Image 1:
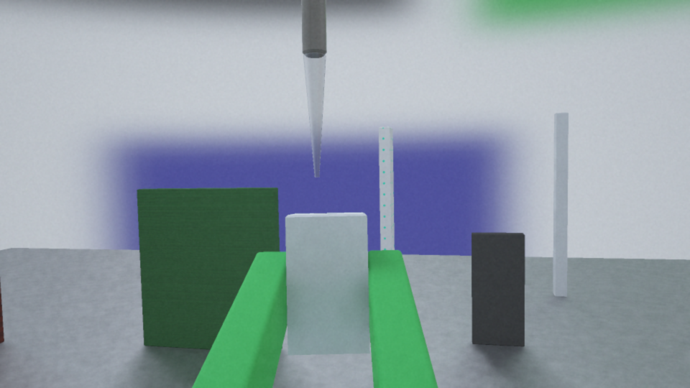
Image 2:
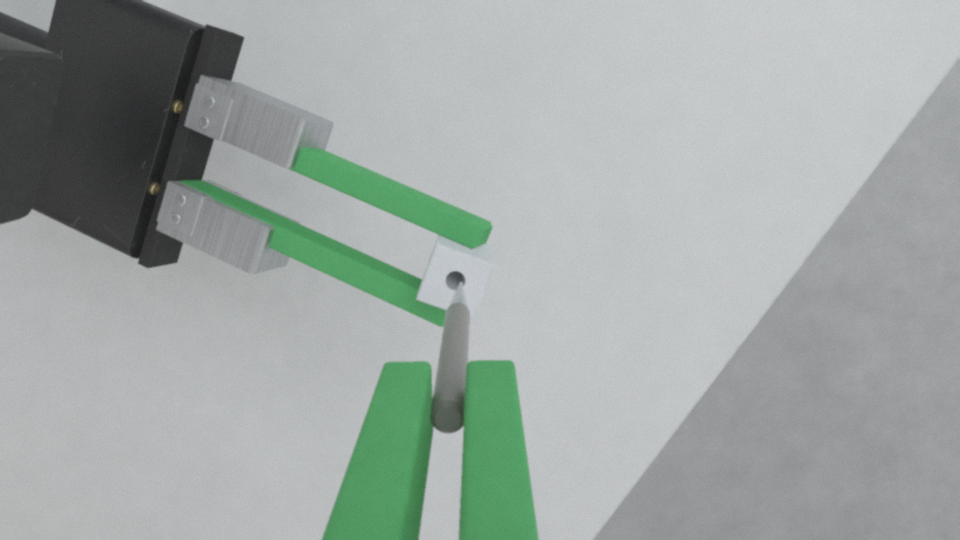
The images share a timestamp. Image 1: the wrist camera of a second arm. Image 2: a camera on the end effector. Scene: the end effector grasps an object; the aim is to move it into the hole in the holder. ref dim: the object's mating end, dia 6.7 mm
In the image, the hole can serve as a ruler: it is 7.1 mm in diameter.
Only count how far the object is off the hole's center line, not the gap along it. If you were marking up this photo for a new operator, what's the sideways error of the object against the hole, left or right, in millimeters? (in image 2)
Right, 2.1 mm
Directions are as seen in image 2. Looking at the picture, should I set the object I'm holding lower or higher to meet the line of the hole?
lower
